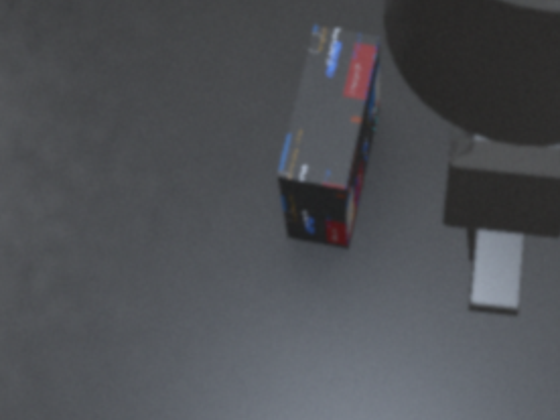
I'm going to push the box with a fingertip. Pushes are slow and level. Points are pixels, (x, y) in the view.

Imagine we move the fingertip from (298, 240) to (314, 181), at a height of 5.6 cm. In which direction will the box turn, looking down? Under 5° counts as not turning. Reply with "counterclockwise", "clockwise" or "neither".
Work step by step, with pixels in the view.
In the view, it goes mostly up.
The center of mass is at (332, 140). Projected to the push's height, it's at (330, 121).
The push's line passes through the center of mass.
Pushing up, through the center of mass, slides it with almost no turn.
Answer: neither
